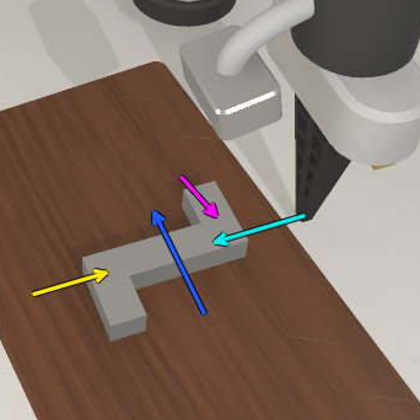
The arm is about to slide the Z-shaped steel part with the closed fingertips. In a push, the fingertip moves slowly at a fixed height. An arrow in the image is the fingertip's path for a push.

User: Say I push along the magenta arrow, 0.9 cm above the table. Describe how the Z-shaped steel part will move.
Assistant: It slides, and turns clockwise by about 20° (seen from above).
